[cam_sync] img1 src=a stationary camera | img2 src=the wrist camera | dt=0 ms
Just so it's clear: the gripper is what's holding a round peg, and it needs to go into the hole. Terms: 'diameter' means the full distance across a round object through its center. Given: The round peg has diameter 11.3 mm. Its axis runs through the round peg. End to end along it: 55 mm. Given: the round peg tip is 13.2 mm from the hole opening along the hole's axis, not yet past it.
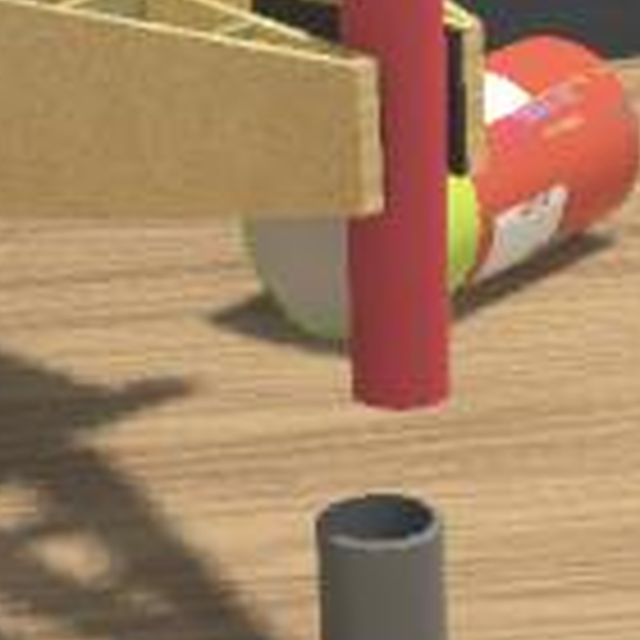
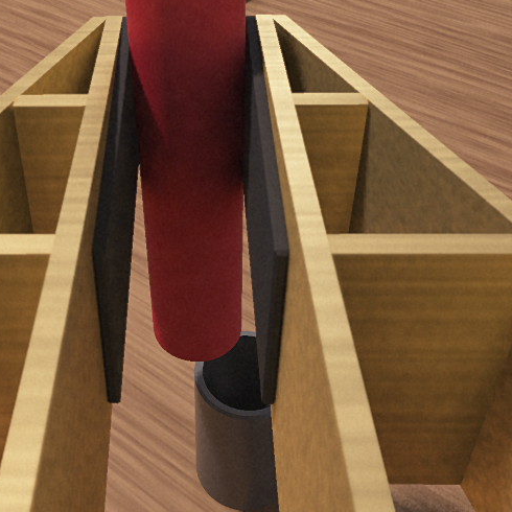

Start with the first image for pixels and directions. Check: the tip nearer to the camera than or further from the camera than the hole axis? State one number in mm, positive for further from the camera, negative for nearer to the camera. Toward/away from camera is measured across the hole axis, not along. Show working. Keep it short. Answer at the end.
The first image: tip at (401, 391), hole at (379, 519)
The second image: tip at (197, 324), hole at (246, 371)
Let g be the gap along the axis, d the offset away from the first image's camera, and s the offset to the right in the first image
s ≈ 3.0 mm
In the first image it looks 14.8 mm out along the axis: 0.9 g + 0.43 d = 14.8
In the second image it looks 5.2 mm out along the axis: 0.59 g - 0.62 d + 0.51 s = 5.2
Solving: g = 13.2 mm, d = 6.7 mm
So: 6.7
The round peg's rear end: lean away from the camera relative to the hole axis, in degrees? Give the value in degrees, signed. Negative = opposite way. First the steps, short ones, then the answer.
Tip at (401, 391)
30 mm back along its center line: (395, 145)
If it were straight, that would be at (392, 146)
The difference has a component of 0.8 px further from the camera
At about 2.74 px/mm, that's 0.8 / 2.74 = 0.3 mm
Its rear end leans asin(0.3 / 30) = 1° that way, so its tip points nearer to the camera
So: 1
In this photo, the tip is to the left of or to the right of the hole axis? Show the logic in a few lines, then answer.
Tip at (401, 391), hole at (379, 519)
Gap along the axis ≈ 13.2 mm
Pushed straight in, it lands at (404, 494)
Its miss has a component of 26.0 px to the right
Scale that way ≈ 8.67 px/mm
Offset = 26.0 / 8.67 = 3.0 mm
So: right
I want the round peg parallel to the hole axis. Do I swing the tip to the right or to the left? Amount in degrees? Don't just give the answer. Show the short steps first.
Tip at (401, 391)
30 mm back along its center line: (395, 145)
If it were straight, that would be at (392, 146)
The difference has a component of 2.7 px to the right
At about 9.04 px/mm, that's 2.7 / 9.04 = 0.3 mm
Its rear end leans asin(0.3 / 30) = 1° that way, so its tip points to the left
So: 1 degree right
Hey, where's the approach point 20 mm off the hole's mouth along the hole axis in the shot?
(373, 360)
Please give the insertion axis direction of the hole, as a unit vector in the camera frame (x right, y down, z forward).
[0.11, 0.92, 0.38]
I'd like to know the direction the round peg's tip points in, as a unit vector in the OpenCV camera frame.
[0.10, 0.92, 0.37]
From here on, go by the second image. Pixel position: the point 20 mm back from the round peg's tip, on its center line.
(193, 209)
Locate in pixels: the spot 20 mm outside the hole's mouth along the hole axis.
(250, 272)
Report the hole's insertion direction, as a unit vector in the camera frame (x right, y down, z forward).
[0.03, 0.81, 0.58]
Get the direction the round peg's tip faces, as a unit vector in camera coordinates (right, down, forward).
[0.04, 0.81, 0.58]
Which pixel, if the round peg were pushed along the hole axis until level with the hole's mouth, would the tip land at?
(198, 387)
